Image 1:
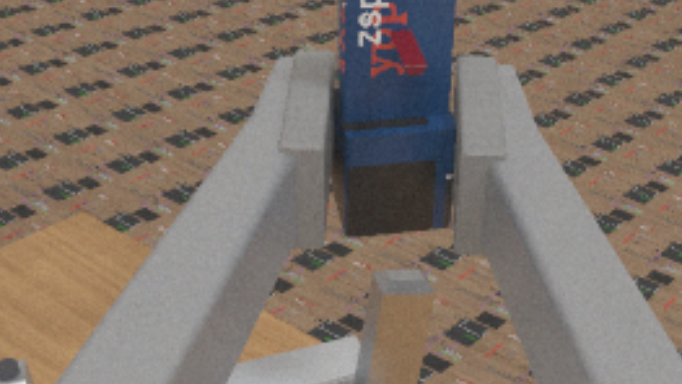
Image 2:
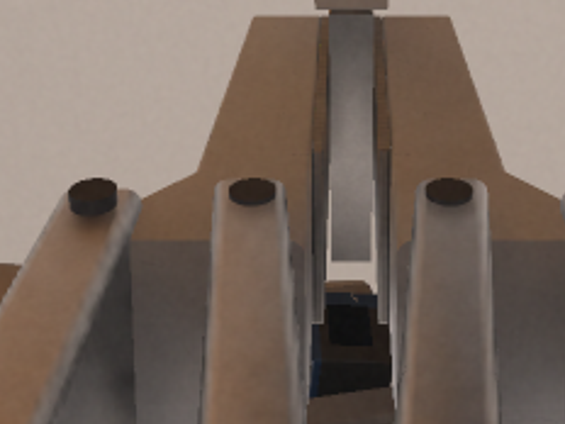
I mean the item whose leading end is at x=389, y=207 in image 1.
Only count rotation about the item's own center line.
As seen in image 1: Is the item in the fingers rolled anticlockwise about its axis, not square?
yes

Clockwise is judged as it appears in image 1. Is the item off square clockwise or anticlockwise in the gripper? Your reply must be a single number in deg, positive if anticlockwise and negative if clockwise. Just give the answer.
13

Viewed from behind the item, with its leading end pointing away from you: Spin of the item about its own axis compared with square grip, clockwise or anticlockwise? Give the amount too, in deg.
anticlockwise, 13°
